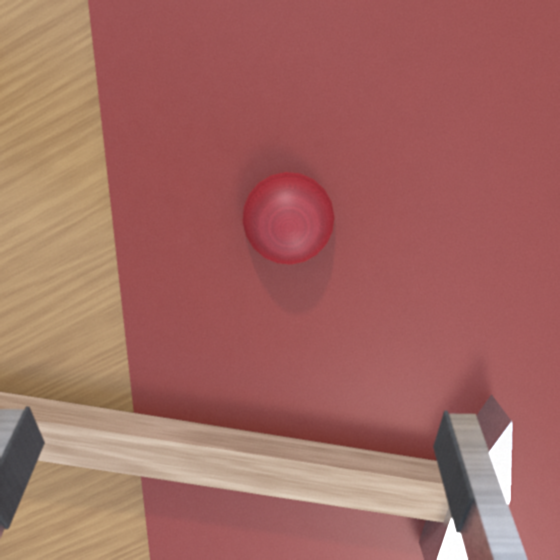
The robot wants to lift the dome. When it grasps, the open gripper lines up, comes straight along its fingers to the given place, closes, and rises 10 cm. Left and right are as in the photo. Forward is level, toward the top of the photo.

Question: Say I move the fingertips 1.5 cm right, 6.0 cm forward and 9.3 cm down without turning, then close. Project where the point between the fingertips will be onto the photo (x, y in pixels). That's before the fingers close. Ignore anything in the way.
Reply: [292, 156]

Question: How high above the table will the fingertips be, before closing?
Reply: 2.3 cm

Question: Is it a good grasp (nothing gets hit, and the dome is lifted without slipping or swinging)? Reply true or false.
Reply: false
